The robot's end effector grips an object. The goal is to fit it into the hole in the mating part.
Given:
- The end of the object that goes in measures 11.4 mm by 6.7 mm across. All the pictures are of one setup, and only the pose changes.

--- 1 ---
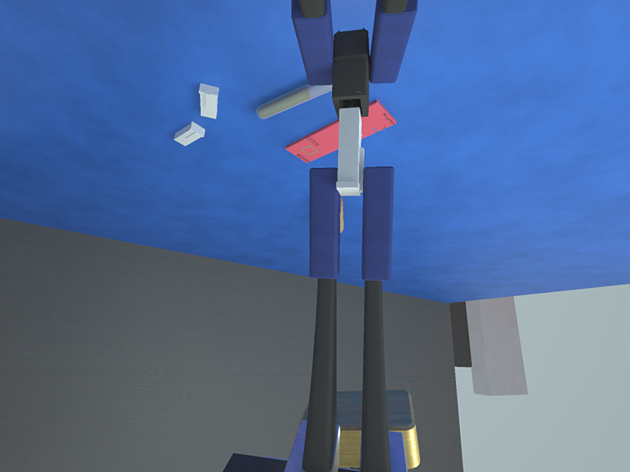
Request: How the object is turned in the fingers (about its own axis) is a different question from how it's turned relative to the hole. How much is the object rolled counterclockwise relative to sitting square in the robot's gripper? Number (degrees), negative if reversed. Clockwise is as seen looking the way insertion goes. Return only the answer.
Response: 2
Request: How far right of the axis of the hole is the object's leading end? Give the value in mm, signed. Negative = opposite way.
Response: 0.0
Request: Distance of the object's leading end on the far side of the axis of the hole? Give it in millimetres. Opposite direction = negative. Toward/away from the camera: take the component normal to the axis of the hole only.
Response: 0.1

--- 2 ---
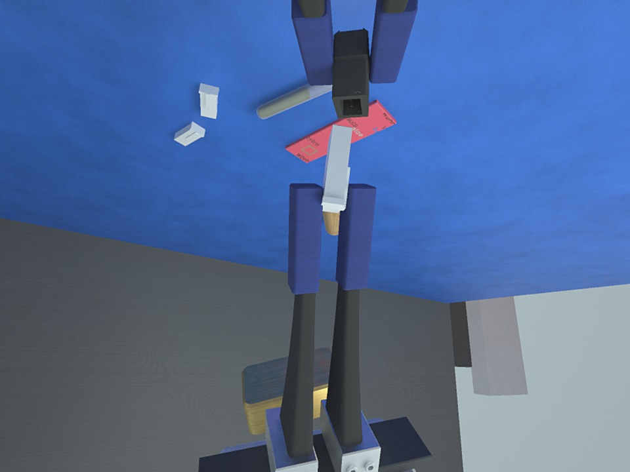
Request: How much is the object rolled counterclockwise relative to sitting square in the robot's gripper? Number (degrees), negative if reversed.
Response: 10
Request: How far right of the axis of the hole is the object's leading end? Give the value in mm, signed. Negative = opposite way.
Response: -3.6
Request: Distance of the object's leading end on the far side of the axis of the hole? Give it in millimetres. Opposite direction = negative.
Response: 1.2

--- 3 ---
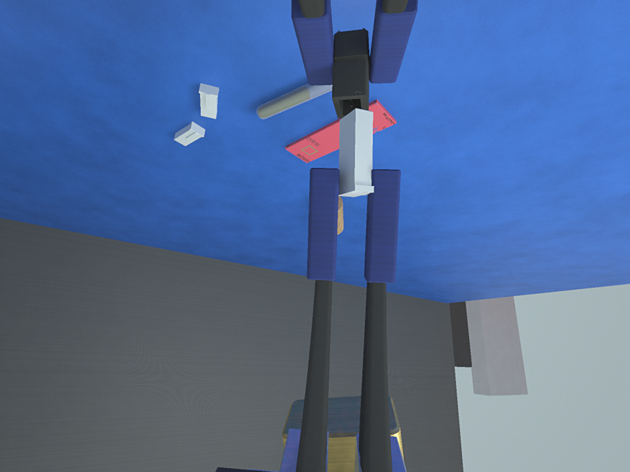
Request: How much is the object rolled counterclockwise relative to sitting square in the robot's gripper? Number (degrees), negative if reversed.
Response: -27
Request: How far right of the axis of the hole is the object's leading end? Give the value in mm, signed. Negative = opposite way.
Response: 1.7
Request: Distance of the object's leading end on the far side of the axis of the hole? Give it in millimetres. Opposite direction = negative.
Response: -0.8

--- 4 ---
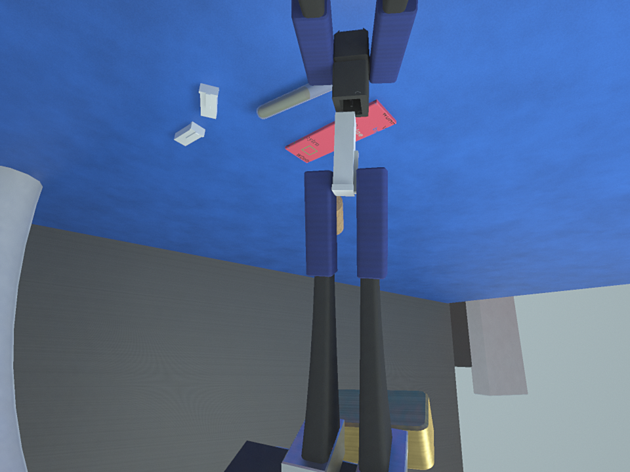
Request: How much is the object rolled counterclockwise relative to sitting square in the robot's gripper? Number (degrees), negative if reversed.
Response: -8
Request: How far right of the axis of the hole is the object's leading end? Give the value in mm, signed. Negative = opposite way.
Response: -1.7
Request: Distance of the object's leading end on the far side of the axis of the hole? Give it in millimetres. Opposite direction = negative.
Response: 3.4

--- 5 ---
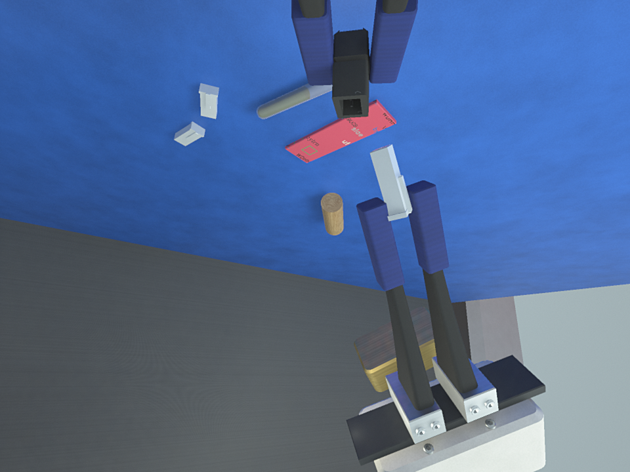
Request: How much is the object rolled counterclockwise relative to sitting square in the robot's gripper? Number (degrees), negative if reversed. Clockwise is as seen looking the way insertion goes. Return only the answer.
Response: 30
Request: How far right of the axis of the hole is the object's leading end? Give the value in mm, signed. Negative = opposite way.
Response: 11.2
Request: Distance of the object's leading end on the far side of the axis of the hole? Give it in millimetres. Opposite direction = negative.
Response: 13.5

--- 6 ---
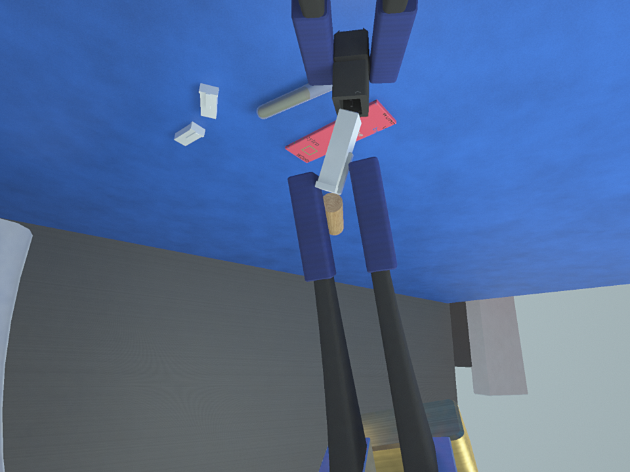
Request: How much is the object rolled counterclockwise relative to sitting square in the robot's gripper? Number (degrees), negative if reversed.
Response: -2
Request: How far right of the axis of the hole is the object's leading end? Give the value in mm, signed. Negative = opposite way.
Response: 0.1
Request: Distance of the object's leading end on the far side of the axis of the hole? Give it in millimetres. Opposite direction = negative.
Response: 0.1

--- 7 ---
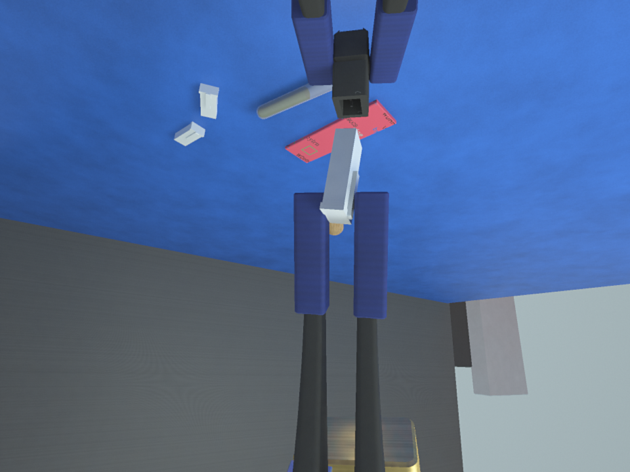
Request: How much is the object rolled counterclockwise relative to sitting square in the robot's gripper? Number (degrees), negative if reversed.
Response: 5
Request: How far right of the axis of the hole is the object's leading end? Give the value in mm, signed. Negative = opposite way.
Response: -0.3
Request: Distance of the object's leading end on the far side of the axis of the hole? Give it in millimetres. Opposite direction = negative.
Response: -7.6
